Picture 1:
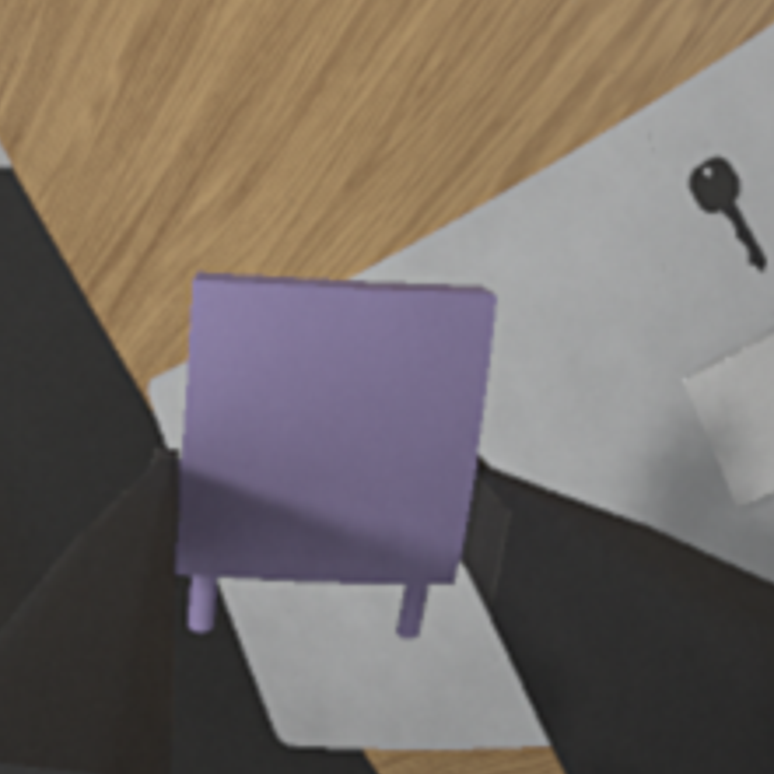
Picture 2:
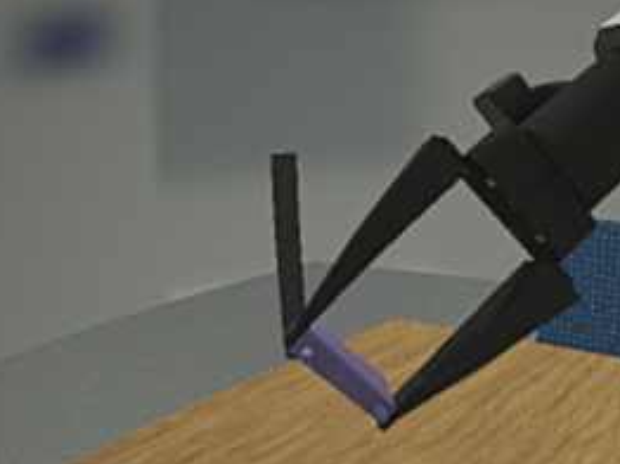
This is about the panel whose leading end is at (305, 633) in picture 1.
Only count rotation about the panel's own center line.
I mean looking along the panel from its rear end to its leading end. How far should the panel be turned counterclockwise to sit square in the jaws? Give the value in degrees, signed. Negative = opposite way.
4
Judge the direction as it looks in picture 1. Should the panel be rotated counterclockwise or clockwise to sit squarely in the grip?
Counterclockwise
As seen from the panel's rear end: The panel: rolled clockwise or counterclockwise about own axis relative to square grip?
Clockwise
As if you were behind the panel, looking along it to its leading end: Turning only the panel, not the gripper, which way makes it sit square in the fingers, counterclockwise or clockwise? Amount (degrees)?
Counterclockwise, 4°
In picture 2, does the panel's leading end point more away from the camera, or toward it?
Toward
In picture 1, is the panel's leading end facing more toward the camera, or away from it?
Away
